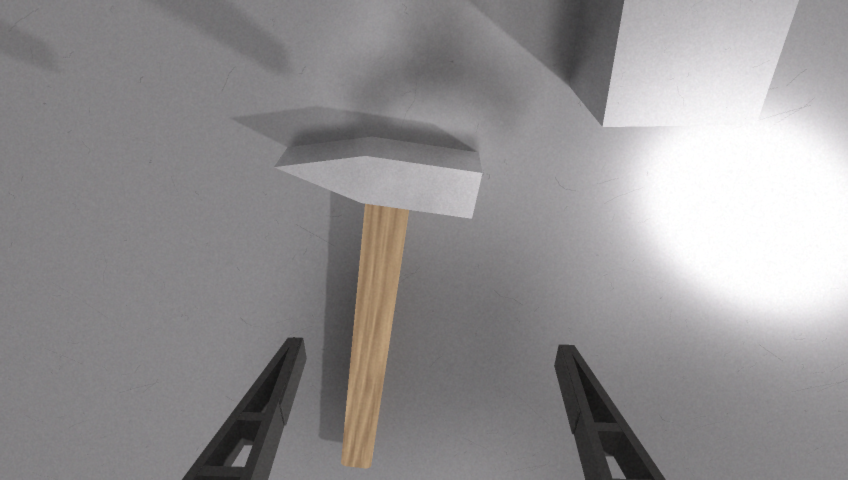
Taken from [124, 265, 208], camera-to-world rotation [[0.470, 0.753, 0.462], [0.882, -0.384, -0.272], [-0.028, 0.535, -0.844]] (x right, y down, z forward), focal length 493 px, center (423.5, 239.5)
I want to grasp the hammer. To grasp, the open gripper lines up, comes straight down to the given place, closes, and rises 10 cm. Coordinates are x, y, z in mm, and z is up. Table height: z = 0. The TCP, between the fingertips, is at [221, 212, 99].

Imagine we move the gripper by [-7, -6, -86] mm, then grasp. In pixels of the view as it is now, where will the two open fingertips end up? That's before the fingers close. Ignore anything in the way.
[329, 204] and [500, 208]

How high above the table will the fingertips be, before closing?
13 mm

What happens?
It's held firmly, and lifts cleanly.
